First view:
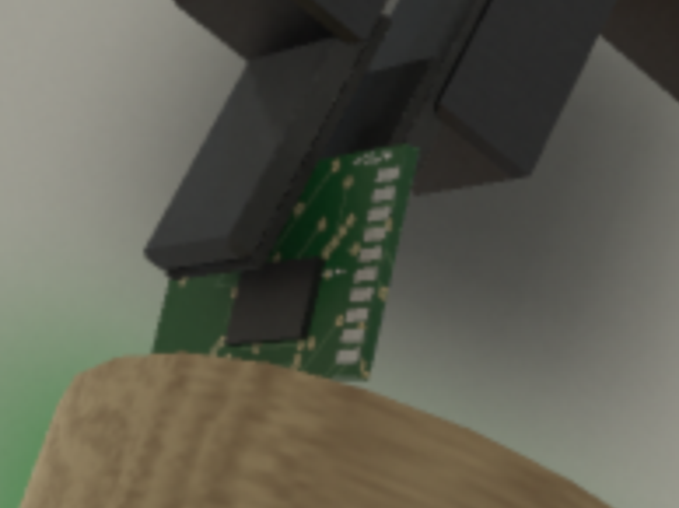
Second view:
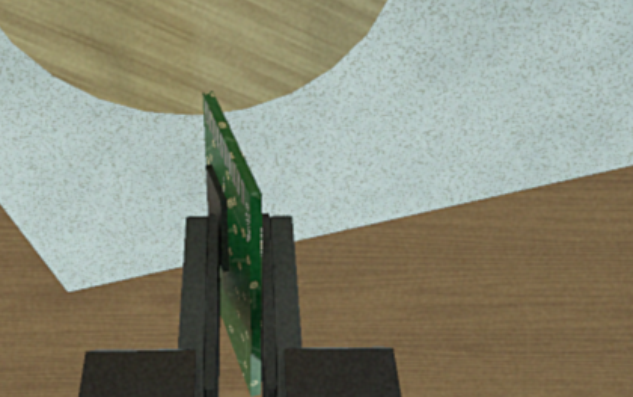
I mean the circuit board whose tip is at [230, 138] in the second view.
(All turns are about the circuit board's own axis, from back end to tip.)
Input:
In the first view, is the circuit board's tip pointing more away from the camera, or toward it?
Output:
Toward
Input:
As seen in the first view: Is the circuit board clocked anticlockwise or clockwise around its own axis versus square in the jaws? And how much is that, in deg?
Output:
16° anticlockwise
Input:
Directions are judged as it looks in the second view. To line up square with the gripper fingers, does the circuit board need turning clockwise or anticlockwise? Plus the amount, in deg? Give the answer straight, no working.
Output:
16° clockwise
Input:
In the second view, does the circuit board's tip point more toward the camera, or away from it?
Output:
Toward
